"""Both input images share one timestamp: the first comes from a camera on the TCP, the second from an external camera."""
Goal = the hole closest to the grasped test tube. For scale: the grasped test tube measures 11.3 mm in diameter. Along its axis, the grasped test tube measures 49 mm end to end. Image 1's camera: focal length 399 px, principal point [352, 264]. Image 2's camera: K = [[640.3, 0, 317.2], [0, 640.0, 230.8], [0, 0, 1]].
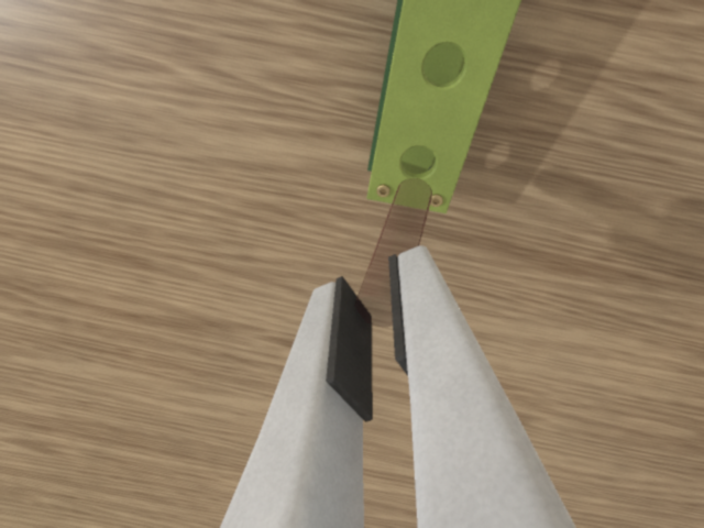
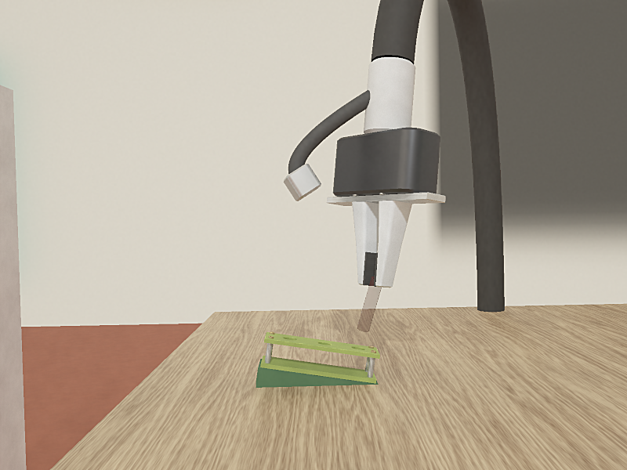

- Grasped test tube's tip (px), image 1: [415, 191]
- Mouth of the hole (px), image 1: [418, 163]
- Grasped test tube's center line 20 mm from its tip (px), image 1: [402, 232]
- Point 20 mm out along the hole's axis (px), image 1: [418, 193]
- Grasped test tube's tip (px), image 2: [362, 329]
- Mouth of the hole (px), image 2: [358, 348]
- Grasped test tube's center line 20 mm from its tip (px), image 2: [368, 309]
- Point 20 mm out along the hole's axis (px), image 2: [361, 326]
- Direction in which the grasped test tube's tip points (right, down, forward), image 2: [-0.26, 0.95, 0.18]
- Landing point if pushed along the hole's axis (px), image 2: [360, 348]
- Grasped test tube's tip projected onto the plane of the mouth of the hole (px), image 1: [415, 166]
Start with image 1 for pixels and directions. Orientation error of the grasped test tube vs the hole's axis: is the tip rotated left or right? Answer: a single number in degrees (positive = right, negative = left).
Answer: 10
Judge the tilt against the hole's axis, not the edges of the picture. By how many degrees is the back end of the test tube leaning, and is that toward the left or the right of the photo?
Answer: 10°, toward the left.
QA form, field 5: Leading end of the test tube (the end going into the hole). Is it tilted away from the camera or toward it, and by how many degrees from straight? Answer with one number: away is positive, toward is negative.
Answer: -4°
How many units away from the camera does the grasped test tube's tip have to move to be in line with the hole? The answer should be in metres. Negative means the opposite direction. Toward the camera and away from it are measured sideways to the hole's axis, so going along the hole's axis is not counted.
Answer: -0.001
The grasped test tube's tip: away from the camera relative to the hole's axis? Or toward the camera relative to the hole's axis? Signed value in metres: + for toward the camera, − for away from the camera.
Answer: -0.001
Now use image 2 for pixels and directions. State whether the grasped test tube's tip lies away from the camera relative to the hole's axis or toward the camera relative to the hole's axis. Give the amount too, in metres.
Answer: Toward, 0.001 m
